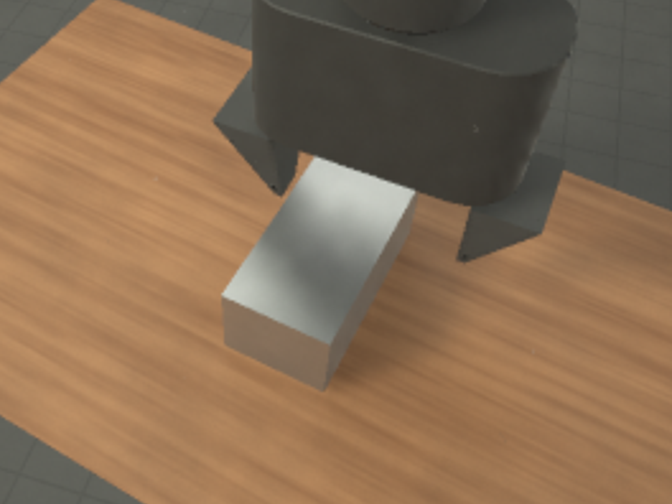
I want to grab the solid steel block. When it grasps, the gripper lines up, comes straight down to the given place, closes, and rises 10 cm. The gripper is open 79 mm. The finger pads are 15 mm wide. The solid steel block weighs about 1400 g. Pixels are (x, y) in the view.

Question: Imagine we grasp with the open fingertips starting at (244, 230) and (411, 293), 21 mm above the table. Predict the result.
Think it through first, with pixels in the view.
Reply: Way in: clear.
The fingers overlap it by 18 mm from their tips.
Width at the pads: 48 mm
Once gripped, the pads press on it head-on.
Weight: about 1400 g
Center of mass: (324, 260), 1 mm horizontally from the middle of where it's gripped
The pads can hold that.
Answer: It's held firmly, and lifts cleanly.
